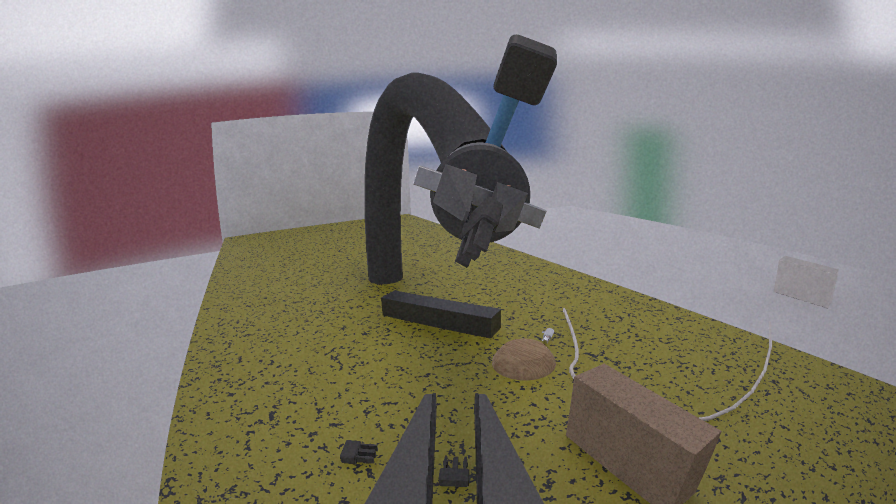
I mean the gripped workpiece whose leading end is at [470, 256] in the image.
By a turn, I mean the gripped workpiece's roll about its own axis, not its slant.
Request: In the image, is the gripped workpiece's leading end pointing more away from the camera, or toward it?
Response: toward
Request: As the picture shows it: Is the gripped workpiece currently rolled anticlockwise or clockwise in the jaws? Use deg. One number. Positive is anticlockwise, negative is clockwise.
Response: -16
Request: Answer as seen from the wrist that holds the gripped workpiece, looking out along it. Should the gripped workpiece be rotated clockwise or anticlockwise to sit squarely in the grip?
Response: clockwise
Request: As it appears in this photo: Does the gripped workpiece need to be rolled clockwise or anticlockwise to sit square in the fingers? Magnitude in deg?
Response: anticlockwise, 16°
